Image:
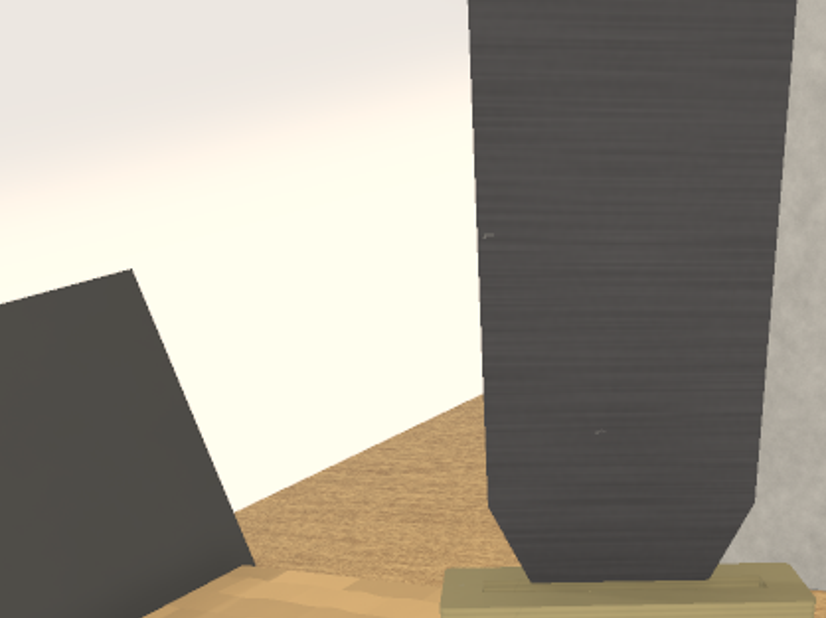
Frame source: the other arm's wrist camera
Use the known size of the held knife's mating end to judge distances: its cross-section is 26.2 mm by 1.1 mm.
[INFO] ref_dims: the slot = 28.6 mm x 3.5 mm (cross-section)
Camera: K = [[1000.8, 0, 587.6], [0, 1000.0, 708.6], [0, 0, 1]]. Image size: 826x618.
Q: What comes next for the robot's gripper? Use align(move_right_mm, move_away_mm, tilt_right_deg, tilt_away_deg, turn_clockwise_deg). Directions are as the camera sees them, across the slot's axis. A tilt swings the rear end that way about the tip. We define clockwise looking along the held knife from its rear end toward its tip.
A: align(0.5, -0.5, 0, 0, 0)
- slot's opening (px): (624, 584)
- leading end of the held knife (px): (620, 580)
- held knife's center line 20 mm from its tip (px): (624, 375)
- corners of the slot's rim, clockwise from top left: (483, 580), (760, 575), (767, 587), (482, 592)
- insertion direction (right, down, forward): [-0.01, 0.89, 0.46]
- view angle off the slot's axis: 69.9°
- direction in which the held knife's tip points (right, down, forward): [-0.01, 0.89, 0.46]
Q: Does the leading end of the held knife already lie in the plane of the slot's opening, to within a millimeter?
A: yes
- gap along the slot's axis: 0 mm
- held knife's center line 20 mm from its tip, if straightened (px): (625, 375)
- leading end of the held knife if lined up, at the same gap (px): (624, 582)
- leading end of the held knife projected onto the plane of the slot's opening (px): (620, 582)
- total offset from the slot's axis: 1 mm
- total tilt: 0.2°
